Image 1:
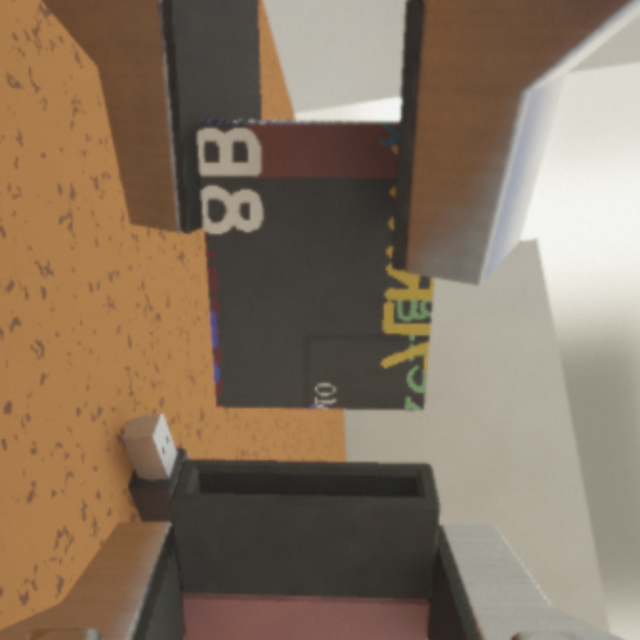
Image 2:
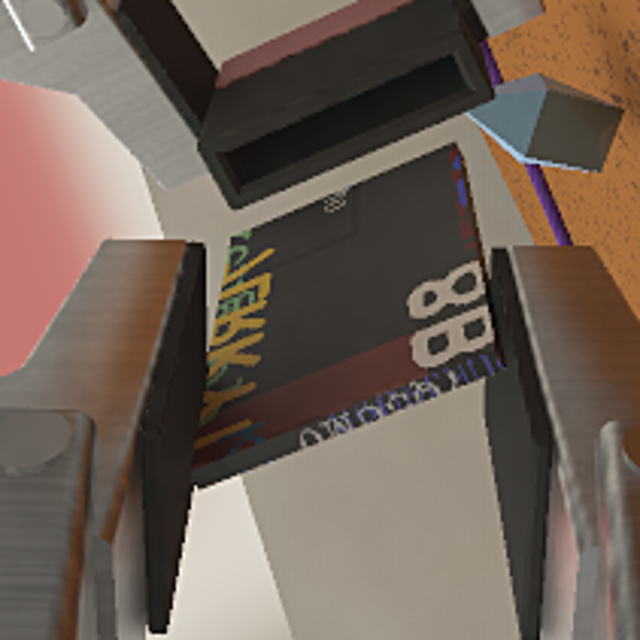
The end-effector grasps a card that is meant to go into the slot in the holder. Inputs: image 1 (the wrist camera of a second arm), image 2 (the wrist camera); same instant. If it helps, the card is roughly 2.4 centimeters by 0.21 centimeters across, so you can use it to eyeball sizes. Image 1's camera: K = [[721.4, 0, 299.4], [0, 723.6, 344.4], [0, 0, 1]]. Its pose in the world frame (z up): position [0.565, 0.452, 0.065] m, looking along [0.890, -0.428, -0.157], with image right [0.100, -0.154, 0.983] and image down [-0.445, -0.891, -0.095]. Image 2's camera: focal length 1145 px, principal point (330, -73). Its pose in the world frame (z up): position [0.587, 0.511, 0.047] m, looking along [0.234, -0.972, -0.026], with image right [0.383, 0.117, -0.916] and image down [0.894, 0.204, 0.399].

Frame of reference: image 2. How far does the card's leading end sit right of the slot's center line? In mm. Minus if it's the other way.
0.3
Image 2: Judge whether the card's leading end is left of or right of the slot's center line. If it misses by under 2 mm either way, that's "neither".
neither
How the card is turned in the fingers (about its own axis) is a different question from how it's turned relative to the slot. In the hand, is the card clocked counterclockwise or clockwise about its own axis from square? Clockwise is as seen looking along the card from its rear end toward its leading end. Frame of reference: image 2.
Counterclockwise
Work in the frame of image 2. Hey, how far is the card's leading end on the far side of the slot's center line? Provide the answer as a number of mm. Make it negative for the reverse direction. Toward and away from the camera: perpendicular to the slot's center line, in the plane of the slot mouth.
4.0
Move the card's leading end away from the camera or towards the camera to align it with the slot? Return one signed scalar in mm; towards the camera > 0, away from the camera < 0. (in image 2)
4.0
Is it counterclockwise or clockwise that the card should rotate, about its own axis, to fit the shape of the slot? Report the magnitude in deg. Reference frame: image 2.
0°
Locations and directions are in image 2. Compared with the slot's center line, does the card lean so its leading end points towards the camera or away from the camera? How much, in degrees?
0°
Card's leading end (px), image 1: (319, 405)
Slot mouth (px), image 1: (305, 480)
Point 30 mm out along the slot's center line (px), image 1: (304, 233)
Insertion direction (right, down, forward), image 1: [0.01, 0.89, 0.45]
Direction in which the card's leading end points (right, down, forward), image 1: [0.01, 0.89, 0.45]
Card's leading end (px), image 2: (346, 197)
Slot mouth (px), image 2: (344, 123)
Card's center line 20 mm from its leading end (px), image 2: (344, 319)
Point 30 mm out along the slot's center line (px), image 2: (341, 288)
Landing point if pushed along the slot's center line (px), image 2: (347, 159)
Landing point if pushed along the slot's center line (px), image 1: (319, 461)
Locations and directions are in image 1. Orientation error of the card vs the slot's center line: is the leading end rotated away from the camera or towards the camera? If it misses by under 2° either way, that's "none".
none
